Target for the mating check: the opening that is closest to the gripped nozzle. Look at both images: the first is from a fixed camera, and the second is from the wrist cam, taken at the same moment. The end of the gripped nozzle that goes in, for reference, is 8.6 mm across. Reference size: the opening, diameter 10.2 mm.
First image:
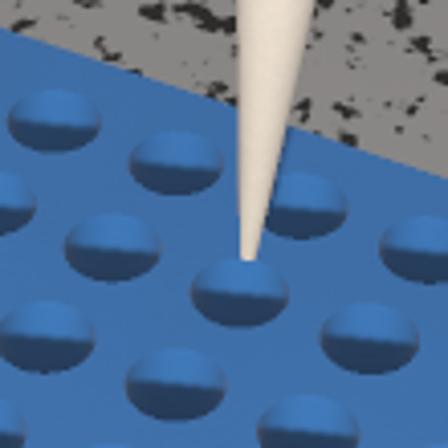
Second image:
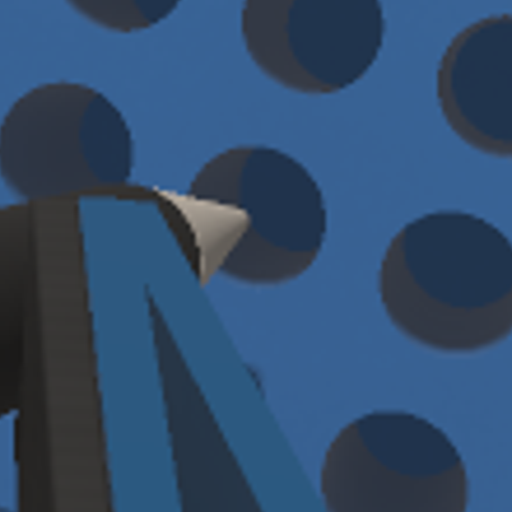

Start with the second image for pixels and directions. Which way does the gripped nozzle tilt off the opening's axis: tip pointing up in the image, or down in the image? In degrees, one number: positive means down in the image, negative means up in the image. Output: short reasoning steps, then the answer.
Tip at (236, 221)
50 mm back along its center line: (94, 272)
If it were straight, that would be at (144, 275)
The difference has a component of 1.7 px up in the image
At about 19.13 px/mm, that's 1.7 / 19.13 = 0.1 mm
Its rear end leans asin(0.1 / 50) = 0° that way
=> 0

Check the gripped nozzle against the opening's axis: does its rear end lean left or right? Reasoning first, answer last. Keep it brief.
Tip at (236, 221)
50 mm back along its center line: (94, 272)
If it were straight, that would be at (144, 275)
The difference has a component of 50.1 px left
At about 18.54 px/mm, that's 50.1 / 18.54 = 2.7 mm
Its rear end leans asin(2.7 / 50) = 3° that way, so its tip points right
=> left
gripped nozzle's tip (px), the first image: (248, 254)
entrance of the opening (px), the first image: (239, 292)
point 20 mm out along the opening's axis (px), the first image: (244, 148)
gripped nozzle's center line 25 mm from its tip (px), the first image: (268, 70)
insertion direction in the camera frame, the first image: [-0.06, 0.73, 0.68]
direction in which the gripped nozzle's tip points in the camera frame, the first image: [-0.12, 0.72, 0.68]
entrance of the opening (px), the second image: (254, 217)
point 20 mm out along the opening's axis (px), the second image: (226, 234)
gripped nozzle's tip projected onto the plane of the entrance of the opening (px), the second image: (244, 216)
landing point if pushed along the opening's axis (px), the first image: (246, 293)

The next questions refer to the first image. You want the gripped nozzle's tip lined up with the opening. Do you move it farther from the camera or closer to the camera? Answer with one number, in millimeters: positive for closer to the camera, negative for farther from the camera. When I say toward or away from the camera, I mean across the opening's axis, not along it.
-0.1
